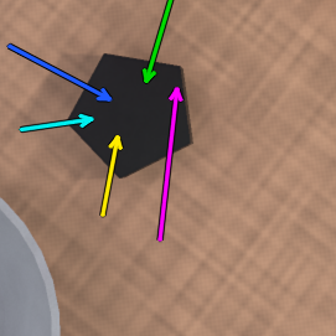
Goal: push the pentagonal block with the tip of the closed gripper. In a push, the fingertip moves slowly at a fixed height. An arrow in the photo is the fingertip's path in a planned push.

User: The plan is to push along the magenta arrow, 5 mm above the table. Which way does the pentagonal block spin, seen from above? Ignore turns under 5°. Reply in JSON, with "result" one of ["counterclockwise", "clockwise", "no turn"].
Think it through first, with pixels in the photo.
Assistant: The push goes from [160, 239] to [176, 89].
In the photo, it goes mostly up.
The center of mass is at [134, 112].
The push's line passes right of the center of mass.
Pushing up, right of the center of mass, turns it counterclockwise.
Answer: {"result": "counterclockwise"}
